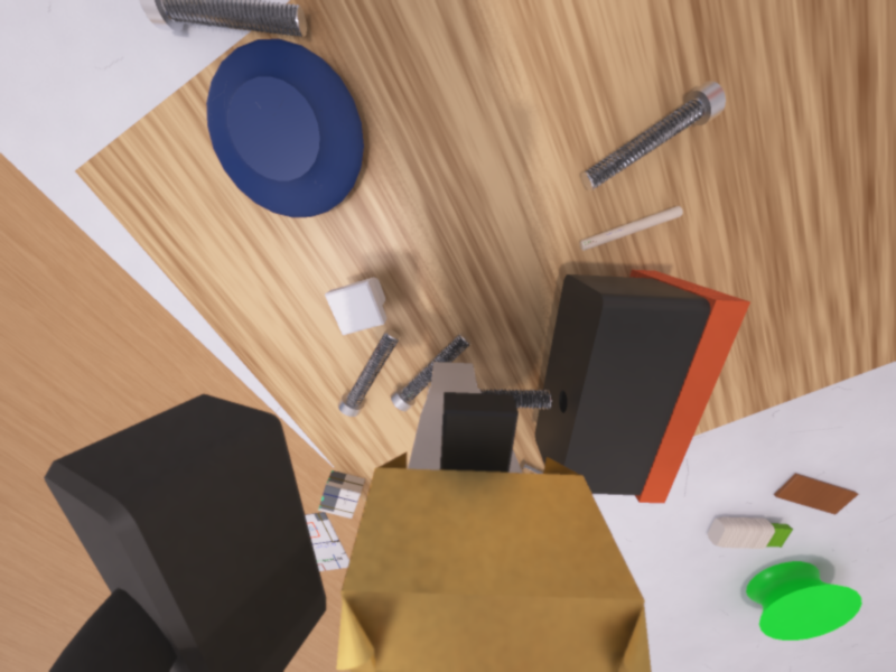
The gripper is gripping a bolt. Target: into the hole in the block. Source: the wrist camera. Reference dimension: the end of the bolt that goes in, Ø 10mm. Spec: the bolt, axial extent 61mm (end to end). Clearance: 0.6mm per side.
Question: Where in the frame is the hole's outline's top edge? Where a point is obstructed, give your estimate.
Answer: (562, 390)

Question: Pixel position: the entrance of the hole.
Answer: (562, 401)

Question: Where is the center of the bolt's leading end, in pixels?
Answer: (549, 399)

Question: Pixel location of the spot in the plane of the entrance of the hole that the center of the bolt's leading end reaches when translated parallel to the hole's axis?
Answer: (563, 400)

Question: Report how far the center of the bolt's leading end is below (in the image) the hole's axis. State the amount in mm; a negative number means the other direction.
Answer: -0.7

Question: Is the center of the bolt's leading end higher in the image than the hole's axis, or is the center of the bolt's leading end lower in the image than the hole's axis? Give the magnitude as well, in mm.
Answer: Higher, 0.7 mm

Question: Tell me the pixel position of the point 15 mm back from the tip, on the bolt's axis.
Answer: (519, 398)

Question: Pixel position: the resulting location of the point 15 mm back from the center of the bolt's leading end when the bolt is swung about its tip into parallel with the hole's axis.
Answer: (519, 398)

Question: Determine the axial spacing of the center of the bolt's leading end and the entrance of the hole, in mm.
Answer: 7.0 mm

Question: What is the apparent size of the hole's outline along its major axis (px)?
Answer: 23 px

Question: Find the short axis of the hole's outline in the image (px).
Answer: 8 px

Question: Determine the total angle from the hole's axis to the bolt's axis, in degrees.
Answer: 4 degrees
